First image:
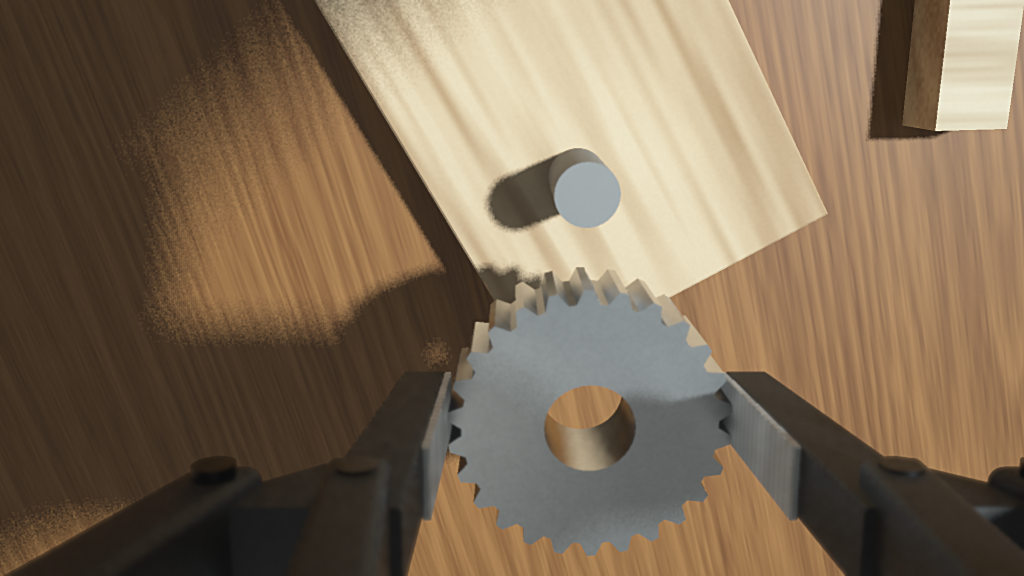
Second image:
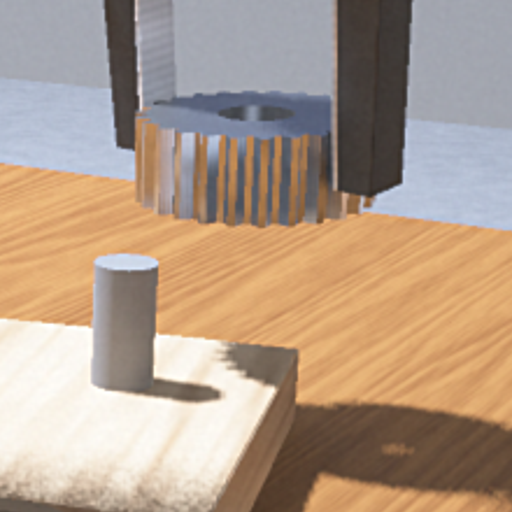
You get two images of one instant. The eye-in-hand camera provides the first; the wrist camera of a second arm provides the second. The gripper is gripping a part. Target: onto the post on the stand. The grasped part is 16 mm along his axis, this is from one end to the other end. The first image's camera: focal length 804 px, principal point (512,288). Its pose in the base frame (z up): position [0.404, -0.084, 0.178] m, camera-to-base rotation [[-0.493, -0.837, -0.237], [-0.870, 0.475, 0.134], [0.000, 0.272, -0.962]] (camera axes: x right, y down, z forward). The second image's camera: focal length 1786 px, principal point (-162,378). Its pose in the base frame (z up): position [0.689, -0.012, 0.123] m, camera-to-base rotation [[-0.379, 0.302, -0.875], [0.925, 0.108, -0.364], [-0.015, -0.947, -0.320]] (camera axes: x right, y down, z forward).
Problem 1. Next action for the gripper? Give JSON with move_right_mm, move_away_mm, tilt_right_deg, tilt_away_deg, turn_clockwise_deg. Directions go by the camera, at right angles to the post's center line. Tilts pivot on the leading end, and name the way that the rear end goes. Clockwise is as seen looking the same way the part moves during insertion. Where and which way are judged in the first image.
{"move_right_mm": 11.2, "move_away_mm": -31.8, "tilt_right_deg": -1, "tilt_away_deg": 2, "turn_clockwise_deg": 0}
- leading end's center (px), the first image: (581,391)
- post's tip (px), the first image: (587,195)
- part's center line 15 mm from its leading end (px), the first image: (589,425)
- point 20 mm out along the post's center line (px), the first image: (599,216)
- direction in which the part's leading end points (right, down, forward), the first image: [0.00, -0.24, 0.97]
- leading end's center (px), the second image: (253,197)
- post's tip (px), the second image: (126,262)
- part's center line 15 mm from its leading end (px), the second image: (256,119)
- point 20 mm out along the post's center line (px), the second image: (130,153)
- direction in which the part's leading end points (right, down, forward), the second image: [0.04, 0.94, 0.34]
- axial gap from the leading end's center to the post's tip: 7 mm
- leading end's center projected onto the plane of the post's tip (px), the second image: (250,233)
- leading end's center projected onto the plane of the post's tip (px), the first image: (578,375)

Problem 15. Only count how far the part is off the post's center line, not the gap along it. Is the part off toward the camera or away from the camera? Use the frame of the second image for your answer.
away from the camera

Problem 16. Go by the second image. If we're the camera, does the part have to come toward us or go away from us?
toward us
